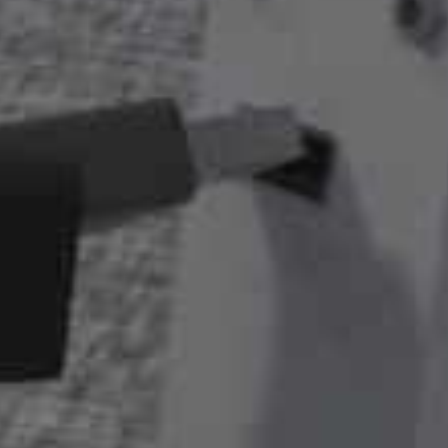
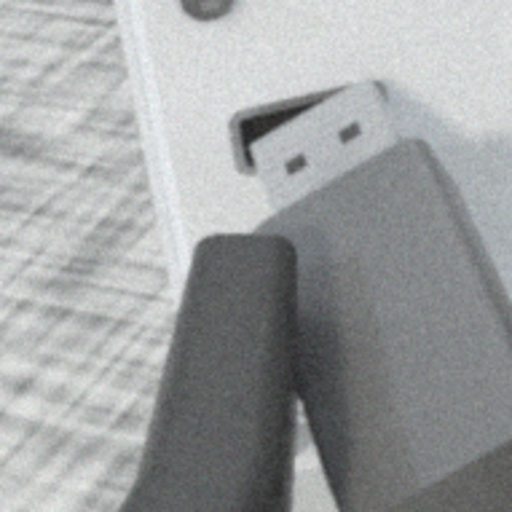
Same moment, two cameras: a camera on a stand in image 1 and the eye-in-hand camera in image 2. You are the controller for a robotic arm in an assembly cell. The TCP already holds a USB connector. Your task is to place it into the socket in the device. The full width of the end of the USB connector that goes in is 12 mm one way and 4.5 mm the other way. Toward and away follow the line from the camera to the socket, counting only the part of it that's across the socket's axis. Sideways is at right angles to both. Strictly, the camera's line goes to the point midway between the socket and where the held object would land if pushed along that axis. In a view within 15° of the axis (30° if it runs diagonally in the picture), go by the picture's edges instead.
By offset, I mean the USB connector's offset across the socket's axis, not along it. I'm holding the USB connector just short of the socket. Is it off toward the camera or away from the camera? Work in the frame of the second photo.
It's off toward the camera.
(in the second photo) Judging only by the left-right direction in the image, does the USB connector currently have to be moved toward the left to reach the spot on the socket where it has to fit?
Yes
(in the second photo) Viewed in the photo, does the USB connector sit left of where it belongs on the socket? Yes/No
No
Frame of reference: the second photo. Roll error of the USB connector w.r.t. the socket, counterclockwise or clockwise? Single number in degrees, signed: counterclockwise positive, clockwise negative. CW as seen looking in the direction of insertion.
23.1
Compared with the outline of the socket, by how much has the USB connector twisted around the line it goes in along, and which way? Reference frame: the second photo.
Anticlockwise, 23.1°.
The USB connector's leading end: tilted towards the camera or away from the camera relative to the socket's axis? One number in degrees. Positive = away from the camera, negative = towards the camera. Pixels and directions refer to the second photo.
-7.7
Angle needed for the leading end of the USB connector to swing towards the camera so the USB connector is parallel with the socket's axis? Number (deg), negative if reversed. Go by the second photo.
-7.7
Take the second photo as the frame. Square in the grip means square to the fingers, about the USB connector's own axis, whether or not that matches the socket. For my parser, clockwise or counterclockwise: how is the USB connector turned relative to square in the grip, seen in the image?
counterclockwise
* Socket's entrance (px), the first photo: x=281, y=158
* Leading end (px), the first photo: x=263, y=142
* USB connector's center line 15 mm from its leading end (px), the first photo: x=108, y=169
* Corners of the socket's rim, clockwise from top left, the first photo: x=241, y=112, x=330, y=144, x=322, y=204, x=234, y=171
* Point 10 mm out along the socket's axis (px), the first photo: x=182, y=159
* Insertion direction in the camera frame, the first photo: [0.74, -0.01, 0.67]
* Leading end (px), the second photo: x=319, y=125
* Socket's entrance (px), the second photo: x=311, y=127
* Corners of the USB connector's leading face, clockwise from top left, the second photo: x=248, y=144, x=367, y=73, x=390, y=107, x=273, y=176
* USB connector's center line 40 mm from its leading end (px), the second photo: x=447, y=453
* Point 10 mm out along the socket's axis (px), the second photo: x=338, y=183
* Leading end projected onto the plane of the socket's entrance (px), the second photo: x=313, y=113
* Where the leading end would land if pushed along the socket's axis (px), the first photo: x=286, y=142
